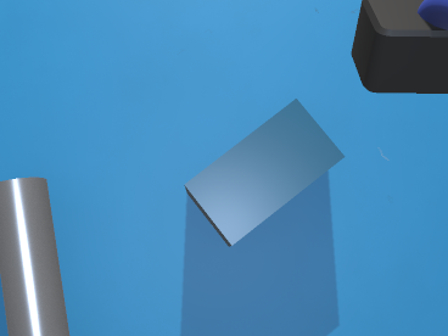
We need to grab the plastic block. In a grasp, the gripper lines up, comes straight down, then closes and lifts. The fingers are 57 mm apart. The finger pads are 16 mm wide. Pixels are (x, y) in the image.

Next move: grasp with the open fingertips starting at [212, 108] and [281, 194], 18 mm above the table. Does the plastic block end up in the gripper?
No
